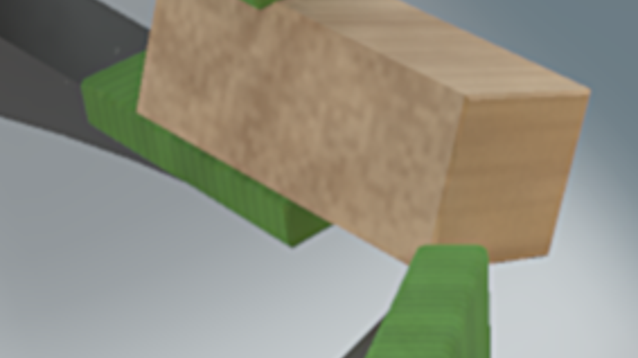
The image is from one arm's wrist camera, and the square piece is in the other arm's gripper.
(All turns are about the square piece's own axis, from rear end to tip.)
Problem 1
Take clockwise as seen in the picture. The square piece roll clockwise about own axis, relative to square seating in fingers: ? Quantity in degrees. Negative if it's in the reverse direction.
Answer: 23
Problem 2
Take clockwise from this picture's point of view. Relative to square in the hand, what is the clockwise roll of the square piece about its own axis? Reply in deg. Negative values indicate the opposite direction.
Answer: 23
